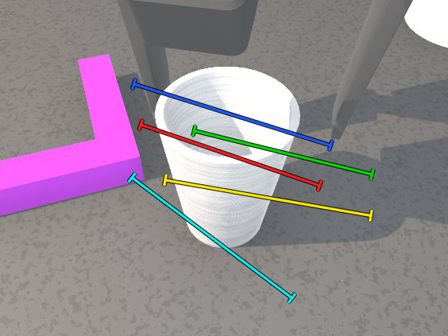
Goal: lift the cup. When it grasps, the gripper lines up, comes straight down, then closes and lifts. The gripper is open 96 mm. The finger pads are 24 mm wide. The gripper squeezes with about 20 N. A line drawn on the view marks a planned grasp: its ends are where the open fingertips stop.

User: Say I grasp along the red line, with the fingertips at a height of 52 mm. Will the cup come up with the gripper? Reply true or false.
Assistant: true
